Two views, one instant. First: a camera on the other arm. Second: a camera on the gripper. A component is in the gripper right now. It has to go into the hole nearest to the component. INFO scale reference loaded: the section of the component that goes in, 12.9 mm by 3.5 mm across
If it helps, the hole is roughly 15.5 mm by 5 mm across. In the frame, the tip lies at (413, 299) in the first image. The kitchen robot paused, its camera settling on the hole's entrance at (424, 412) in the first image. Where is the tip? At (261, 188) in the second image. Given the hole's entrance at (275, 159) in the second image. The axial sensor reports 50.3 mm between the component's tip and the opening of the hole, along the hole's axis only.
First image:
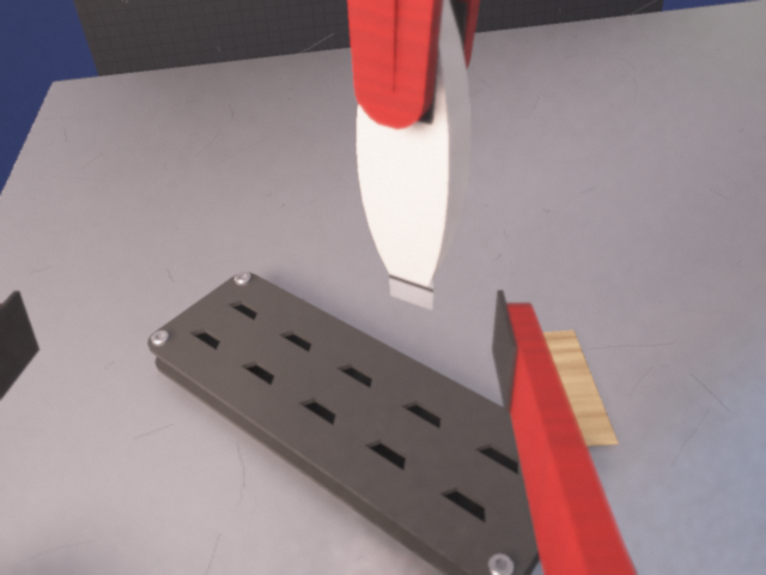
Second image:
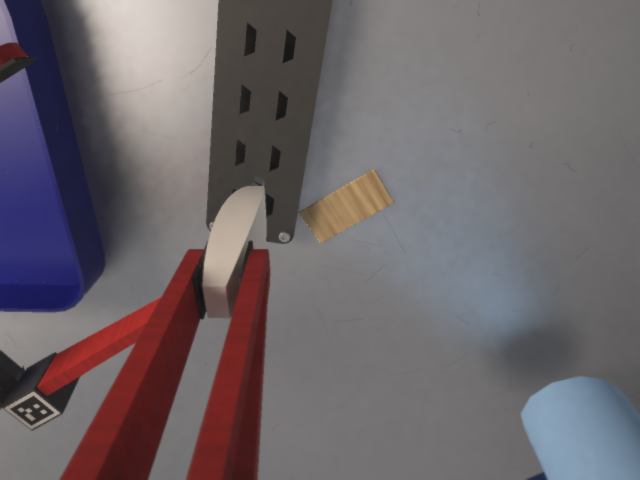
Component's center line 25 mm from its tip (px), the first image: (414, 228)
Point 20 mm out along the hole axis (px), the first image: (424, 371)
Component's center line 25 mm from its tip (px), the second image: (251, 213)
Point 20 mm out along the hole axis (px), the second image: (271, 171)
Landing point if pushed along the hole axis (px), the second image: (271, 155)
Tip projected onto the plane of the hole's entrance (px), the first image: (416, 413)
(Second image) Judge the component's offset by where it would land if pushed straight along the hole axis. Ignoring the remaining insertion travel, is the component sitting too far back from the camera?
No.
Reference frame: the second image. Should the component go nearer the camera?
No
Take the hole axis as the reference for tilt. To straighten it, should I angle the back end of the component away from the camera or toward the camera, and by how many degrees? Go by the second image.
Toward the camera, 3 degrees
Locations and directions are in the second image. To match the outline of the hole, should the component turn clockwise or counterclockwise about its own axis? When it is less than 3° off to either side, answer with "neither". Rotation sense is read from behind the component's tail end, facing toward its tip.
Clockwise
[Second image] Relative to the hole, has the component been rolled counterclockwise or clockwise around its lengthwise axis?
Counterclockwise
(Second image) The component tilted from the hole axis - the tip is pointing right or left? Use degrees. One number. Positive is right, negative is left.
+1
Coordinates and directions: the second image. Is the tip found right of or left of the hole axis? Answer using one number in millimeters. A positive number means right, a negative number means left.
-2.3
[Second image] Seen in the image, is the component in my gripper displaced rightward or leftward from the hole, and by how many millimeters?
Leftward, 2.3 mm
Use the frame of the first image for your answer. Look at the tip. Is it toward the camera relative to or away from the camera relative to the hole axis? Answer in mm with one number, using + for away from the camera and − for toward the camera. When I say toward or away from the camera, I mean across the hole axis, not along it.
-0.5
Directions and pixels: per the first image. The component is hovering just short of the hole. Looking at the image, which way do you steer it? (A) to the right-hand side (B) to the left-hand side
A
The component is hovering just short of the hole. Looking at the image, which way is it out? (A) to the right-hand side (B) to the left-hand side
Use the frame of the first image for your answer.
B
